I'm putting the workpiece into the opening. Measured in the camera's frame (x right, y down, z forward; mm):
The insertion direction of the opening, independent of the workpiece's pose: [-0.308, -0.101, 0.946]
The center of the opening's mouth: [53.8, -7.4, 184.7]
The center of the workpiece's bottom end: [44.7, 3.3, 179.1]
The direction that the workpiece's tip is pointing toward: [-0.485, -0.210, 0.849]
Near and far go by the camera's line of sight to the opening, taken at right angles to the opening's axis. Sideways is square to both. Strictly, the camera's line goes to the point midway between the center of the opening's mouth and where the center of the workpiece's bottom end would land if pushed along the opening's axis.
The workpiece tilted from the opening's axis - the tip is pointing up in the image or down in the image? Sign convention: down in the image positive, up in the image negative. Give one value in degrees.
-5

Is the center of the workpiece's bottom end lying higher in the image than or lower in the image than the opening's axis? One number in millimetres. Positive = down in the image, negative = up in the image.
+11.6

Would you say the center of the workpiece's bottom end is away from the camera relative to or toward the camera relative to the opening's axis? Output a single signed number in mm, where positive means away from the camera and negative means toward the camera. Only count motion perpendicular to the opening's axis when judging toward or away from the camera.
-8.9

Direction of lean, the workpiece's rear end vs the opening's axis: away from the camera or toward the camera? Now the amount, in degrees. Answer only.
12° away
